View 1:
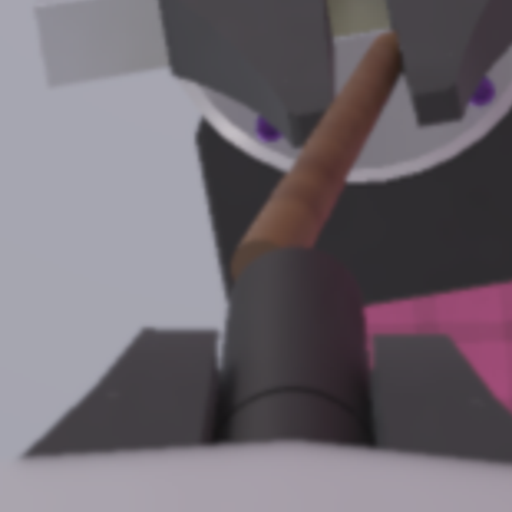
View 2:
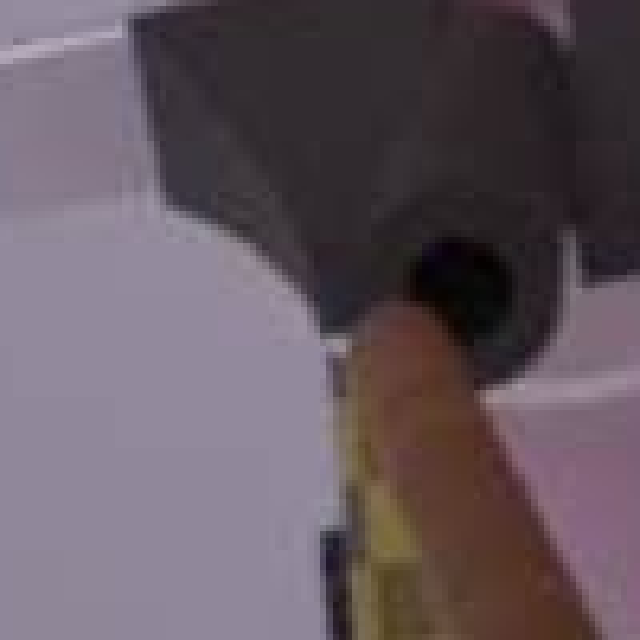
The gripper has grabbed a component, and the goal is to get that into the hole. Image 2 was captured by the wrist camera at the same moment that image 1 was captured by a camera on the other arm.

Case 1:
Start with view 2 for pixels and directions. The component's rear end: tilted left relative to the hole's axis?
no
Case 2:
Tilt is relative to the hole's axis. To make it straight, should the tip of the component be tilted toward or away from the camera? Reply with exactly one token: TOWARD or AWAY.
TOWARD
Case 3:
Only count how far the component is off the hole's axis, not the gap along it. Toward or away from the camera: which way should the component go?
Toward the camera
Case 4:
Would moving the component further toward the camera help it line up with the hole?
Yes
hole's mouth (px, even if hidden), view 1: (296,315)
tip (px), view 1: (262,270)
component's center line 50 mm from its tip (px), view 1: (368,90)
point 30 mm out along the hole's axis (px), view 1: (298,182)
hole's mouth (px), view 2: (460,290)
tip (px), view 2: (397,357)
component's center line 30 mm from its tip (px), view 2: (507,602)
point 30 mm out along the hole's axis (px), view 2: (418,518)
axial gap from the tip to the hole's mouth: 7 mm
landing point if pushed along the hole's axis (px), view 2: (408,312)
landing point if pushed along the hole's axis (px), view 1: (259,306)
